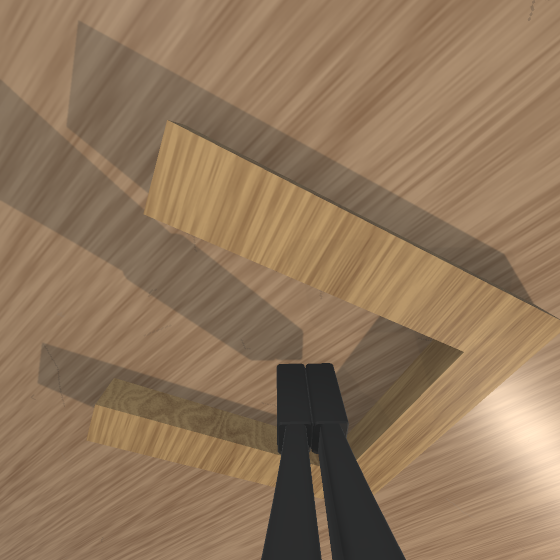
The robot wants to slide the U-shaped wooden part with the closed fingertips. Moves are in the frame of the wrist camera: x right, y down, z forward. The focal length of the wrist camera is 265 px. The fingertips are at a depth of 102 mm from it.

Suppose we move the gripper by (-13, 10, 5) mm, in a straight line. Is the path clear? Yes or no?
Yes

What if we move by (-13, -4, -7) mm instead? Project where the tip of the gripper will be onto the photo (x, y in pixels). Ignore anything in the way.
(269, 374)

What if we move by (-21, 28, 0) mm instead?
(250, 449)

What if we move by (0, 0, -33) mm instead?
(316, 425)

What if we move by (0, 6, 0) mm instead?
(304, 393)

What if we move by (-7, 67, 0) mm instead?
(286, 551)

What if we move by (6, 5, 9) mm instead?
(315, 382)

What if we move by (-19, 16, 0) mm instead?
(254, 420)
